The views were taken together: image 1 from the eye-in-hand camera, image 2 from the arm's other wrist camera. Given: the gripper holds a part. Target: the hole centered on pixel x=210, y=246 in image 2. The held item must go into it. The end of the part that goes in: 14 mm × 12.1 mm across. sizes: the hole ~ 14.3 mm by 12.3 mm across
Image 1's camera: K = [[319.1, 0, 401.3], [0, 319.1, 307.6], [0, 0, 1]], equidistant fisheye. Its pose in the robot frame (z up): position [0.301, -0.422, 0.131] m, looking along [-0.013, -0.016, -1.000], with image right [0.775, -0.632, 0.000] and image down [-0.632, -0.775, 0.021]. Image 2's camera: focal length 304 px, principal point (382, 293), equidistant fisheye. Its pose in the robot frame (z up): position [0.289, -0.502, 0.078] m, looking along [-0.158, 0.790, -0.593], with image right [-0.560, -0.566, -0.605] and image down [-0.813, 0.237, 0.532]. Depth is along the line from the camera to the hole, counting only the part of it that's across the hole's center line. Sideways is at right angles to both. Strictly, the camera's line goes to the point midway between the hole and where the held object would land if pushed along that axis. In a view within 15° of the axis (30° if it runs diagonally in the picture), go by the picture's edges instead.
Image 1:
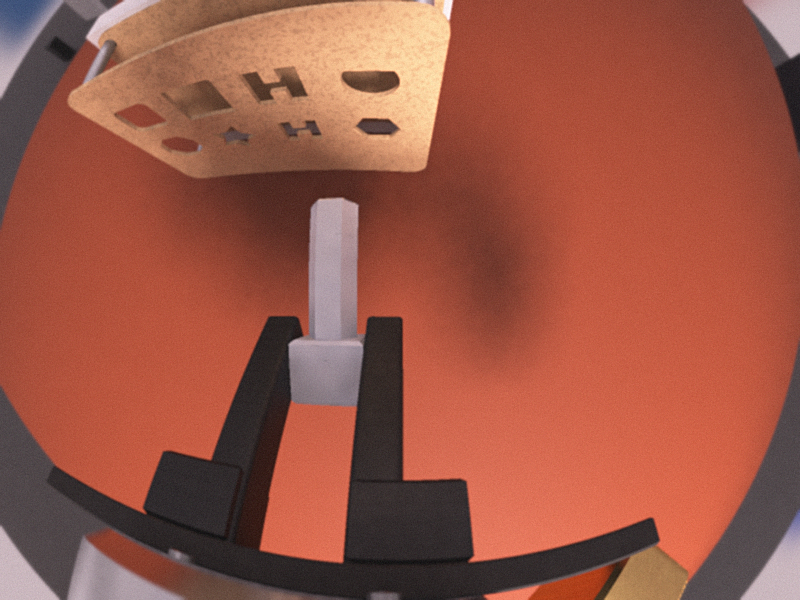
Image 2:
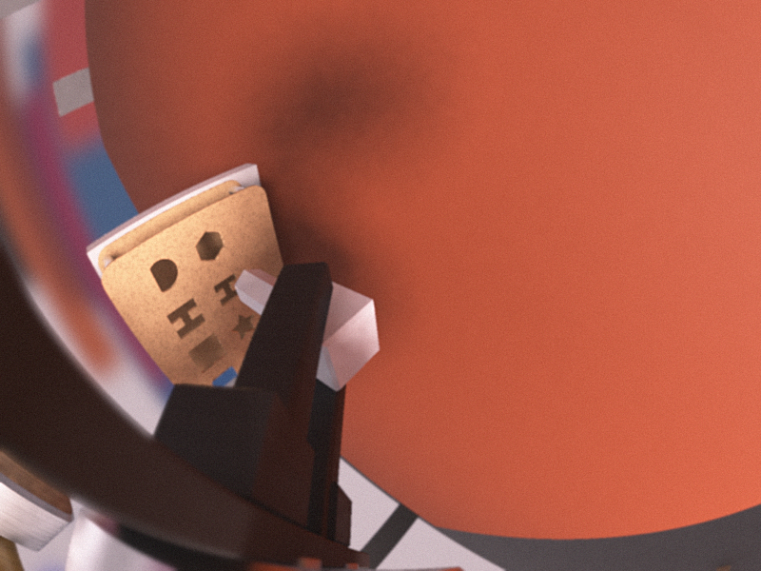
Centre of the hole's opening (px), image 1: (377, 129)
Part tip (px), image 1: (334, 204)
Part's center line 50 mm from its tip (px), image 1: (334, 377)
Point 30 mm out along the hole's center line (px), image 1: (368, 222)
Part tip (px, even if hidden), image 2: (249, 284)
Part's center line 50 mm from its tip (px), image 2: (341, 340)
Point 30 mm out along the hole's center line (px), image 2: (244, 269)
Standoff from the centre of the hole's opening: 24.3 mm
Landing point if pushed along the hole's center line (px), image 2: (222, 264)
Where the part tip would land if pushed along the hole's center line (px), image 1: (343, 132)
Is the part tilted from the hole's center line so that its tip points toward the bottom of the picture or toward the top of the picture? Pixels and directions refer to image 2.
Down
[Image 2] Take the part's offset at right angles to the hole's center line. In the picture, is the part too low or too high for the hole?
It's too low in the picture.
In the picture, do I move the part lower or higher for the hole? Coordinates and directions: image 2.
Move it higher in the picture.
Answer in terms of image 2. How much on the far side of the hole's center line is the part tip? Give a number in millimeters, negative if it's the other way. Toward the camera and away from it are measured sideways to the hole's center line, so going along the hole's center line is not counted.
10.2
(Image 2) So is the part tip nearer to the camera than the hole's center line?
No
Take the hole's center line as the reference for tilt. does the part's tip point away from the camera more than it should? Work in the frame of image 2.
yes
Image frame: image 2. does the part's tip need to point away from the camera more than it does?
no
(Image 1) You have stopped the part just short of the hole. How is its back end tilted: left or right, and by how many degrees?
Right, 3°
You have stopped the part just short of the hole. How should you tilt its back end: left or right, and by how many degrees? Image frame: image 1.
Left, 3°
